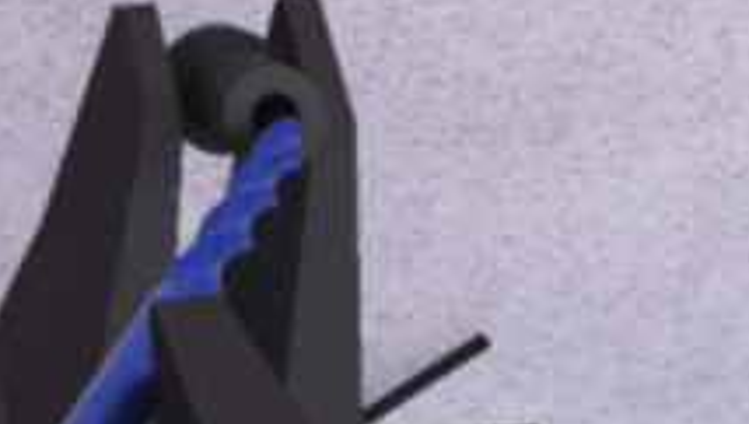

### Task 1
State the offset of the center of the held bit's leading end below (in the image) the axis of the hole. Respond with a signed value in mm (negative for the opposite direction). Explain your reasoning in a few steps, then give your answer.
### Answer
Leading end at (288, 138), hole at (275, 117)
Gap along the axis ≈ 3.9 mm
Pushed straight in, it lands at (276, 132)
Its miss has a component of 14.6 px down in the image
Scale that way ≈ 13.8 px/mm
Offset = 14.6 / 13.8 = 1.1 mm
Answer: 1.1
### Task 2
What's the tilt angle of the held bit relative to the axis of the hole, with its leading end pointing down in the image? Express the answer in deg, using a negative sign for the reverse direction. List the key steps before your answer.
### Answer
Leading end at (288, 138)
30 mm back along its center line: (195, 284)
If it were straight, that would be at (406, 205)
The difference has a component of 87.1 px down in the image
At about 17.49 px/mm, that's 87.1 / 17.49 = 5.0 mm
Its tail end leans asin(5.0 / 30) = 10° that way, so its leading end points up in the image
Answer: -10
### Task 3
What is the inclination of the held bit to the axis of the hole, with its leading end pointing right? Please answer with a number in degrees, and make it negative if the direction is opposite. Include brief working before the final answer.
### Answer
Leading end at (288, 138)
30 mm back along its center line: (195, 284)
If it were straight, that would be at (406, 205)
The difference has a component of 199.8 px left
At about 17.45 px/mm, that's 199.8 / 17.45 = 11.4 mm
Its tail end leans asin(11.4 / 30) = 22° that way, so its leading end points right
Answer: 22
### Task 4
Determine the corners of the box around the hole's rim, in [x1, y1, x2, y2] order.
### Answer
[250, 91, 300, 142]
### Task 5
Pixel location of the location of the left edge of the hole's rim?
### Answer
(250, 117)
